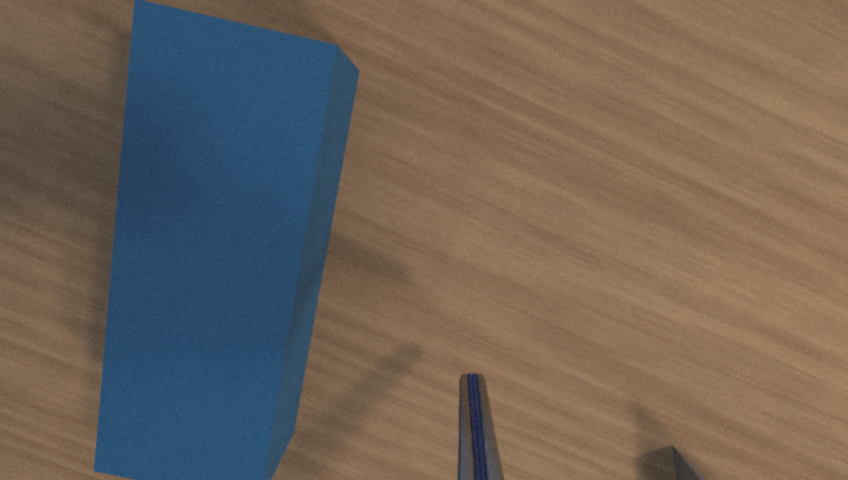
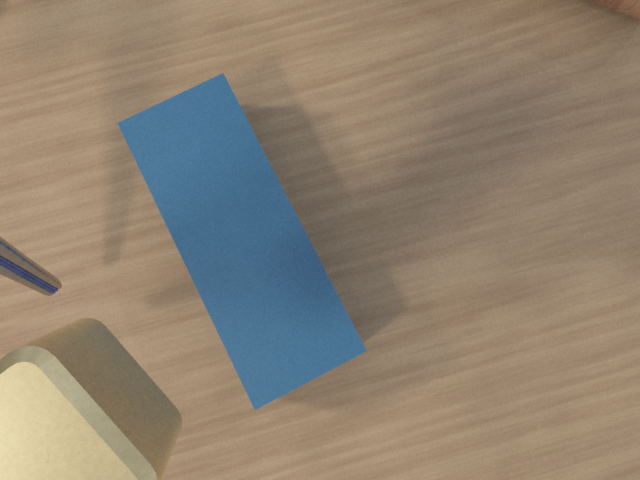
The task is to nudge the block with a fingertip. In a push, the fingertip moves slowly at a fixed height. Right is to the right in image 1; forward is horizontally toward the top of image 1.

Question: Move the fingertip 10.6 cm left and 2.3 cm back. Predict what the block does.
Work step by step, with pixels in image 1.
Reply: The push goes from (471, 377) to (103, 446).
In image 1, it goes mostly left.
The center of mass is at (231, 263). Projected to the push's height, it's at (216, 272).
The push's line passes below the center of mass.
Pushing left, below the center of mass, turns it clockwise.
Answer: It slides, and turns clockwise by about 35° (seen from above).
